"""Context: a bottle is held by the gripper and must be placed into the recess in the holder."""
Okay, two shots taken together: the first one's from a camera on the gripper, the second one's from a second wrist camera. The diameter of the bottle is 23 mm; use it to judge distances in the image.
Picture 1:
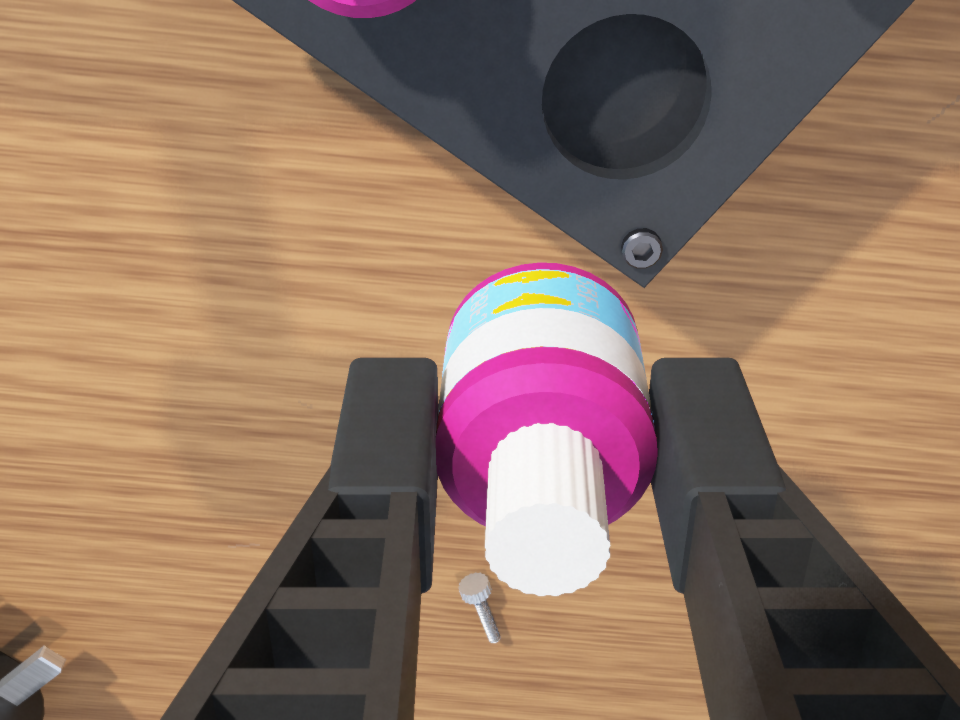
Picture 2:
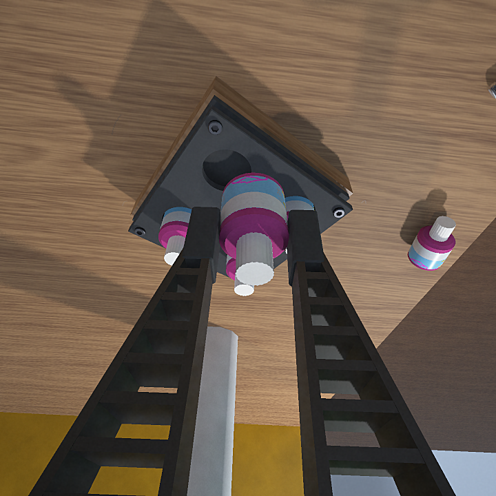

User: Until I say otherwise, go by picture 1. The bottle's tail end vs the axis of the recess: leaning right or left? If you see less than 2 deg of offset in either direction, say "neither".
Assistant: neither

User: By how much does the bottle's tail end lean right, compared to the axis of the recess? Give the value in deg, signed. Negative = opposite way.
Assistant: -1

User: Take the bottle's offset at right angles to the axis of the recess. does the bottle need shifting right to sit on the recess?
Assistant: yes

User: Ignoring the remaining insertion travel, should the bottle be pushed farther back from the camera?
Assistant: No.

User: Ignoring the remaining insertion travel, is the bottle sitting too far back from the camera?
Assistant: Yes.
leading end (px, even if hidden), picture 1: (542, 339)
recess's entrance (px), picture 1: (626, 100)
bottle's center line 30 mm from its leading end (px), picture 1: (546, 499)
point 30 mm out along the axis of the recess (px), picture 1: (653, 181)
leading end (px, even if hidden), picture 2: (253, 195)
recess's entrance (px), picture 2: (226, 171)
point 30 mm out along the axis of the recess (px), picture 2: (222, 212)
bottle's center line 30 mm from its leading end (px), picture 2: (254, 255)
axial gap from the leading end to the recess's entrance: 38.9 mm
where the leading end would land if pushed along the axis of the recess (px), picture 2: (254, 141)
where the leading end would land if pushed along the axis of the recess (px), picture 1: (532, 207)

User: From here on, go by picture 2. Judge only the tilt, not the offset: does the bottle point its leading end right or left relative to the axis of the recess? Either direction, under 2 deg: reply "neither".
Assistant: neither

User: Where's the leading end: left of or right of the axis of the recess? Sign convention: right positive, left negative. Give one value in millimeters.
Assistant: 11.9

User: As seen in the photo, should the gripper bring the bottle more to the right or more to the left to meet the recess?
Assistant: It should bring it more to the left.
